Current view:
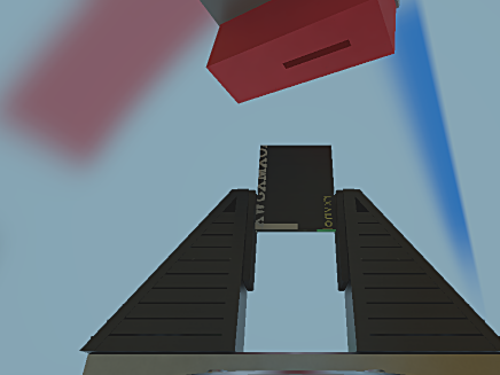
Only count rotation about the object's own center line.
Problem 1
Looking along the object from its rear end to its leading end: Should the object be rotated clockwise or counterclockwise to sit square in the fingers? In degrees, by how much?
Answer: 0.0°

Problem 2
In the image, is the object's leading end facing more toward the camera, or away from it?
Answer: Away
